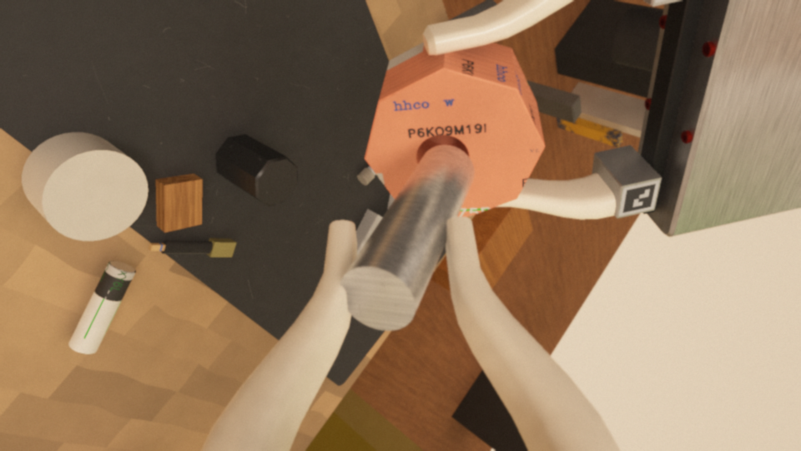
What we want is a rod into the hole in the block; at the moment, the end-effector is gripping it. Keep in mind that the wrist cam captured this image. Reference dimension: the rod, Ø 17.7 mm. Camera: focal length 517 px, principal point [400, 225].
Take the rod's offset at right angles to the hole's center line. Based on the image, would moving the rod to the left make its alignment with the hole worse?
No
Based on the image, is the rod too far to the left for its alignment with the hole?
No
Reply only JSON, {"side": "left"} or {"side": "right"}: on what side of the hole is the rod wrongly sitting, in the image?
{"side": "right"}
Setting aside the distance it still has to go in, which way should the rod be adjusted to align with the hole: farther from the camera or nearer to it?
Farther
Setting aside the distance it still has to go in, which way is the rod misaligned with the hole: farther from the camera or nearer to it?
Nearer
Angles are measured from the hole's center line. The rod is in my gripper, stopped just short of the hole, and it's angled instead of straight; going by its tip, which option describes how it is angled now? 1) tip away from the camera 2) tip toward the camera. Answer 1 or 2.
1
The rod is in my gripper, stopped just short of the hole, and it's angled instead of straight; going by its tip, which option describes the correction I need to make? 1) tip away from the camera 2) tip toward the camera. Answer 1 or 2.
2
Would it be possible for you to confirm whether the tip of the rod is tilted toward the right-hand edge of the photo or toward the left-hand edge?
It is tilted toward the right-hand edge.
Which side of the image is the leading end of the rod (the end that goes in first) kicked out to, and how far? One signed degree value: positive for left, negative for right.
-12°
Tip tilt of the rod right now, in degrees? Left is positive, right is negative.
-12°
